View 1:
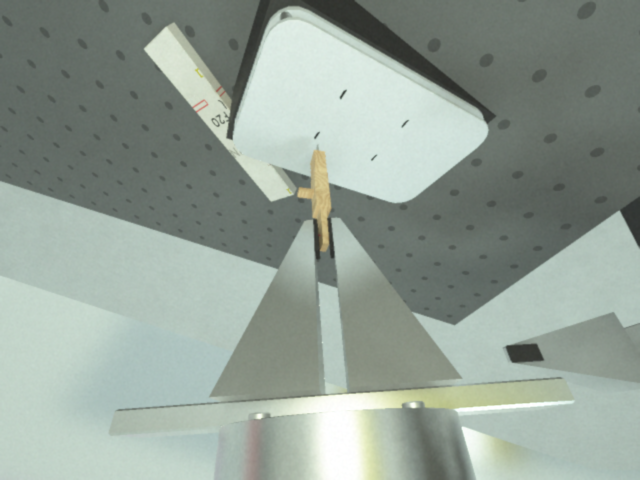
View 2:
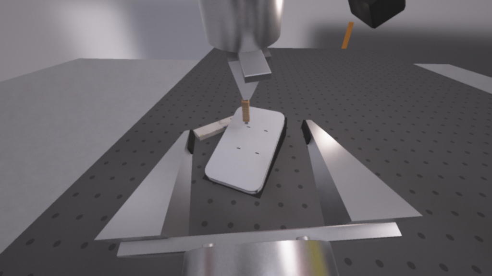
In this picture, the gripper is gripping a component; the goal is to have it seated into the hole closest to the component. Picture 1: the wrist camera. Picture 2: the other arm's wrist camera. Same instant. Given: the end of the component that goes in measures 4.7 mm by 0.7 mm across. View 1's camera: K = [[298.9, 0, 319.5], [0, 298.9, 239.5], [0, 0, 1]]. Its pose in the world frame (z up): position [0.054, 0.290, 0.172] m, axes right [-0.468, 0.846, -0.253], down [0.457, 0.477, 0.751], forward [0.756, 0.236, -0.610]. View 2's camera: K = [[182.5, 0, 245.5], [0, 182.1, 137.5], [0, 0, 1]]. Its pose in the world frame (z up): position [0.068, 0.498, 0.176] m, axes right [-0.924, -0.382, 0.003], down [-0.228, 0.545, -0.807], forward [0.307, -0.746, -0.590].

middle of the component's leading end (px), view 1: [316, 147]
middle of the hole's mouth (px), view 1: [316, 135]
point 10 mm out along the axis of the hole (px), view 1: [317, 149]
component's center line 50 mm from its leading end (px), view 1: [322, 226]
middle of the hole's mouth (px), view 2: [248, 126]
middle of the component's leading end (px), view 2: [246, 124]
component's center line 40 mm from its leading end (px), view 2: [245, 102]
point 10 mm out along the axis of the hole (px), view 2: [247, 122]
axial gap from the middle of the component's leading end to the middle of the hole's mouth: 6.6 mm
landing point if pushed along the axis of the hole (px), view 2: [247, 127]
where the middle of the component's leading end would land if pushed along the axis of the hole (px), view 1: [316, 138]

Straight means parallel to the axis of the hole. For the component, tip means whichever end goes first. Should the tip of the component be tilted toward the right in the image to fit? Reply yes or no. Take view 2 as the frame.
yes

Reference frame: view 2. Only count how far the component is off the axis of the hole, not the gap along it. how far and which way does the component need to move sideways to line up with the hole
1.8 mm right

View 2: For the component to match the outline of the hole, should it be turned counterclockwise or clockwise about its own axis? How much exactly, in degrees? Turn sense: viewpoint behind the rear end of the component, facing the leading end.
Hard to tell from this view: somewhere between 39 degrees clockwise and 7 degrees clockwise. A closer look or another angle would help.

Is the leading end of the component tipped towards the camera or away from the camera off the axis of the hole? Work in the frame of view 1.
away
